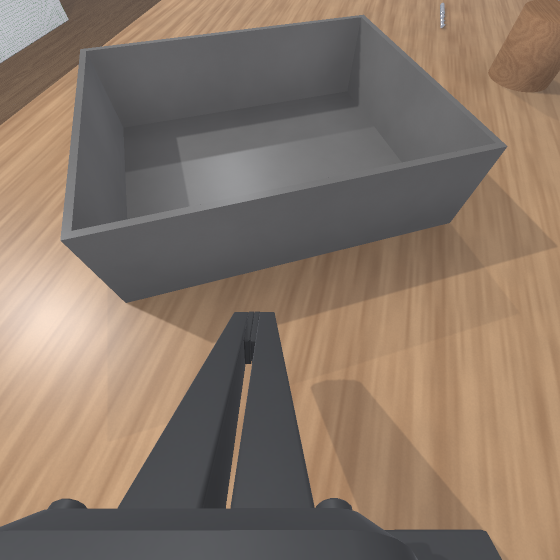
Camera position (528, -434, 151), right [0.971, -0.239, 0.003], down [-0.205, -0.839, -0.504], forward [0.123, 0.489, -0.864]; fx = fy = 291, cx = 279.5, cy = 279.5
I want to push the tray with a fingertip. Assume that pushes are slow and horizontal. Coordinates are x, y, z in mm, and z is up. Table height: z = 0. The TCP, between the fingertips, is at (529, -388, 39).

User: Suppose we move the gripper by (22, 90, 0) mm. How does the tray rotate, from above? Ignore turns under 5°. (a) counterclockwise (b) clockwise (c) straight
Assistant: c
